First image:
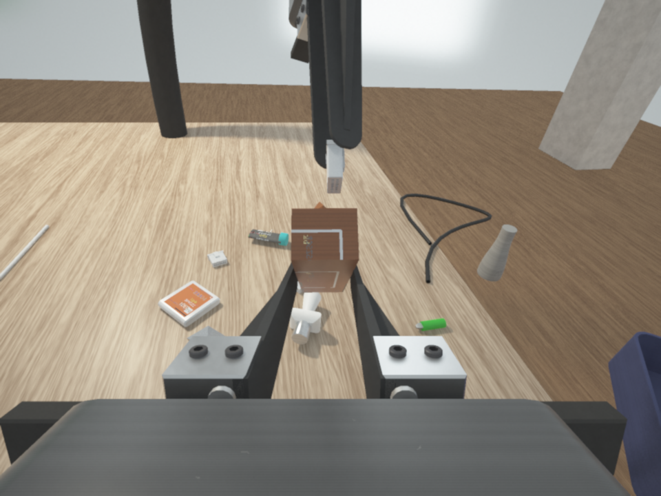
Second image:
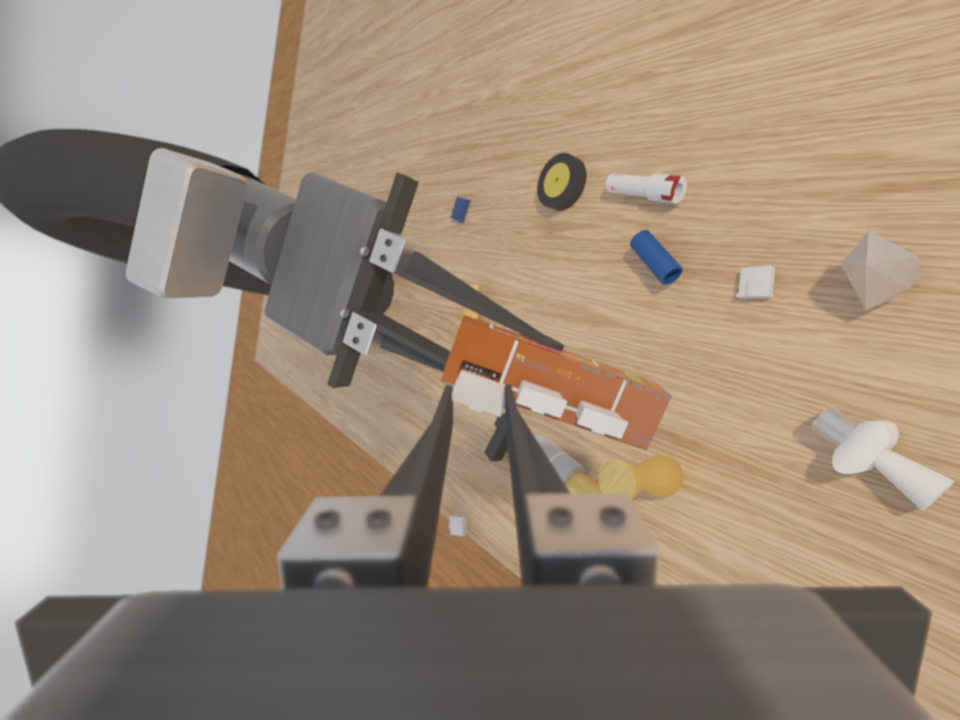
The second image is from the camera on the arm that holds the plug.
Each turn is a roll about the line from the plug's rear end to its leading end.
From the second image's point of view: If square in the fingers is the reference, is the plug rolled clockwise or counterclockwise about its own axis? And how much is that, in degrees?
21° clockwise
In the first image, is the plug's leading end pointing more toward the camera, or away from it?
toward
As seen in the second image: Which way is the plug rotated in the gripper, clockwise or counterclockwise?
clockwise
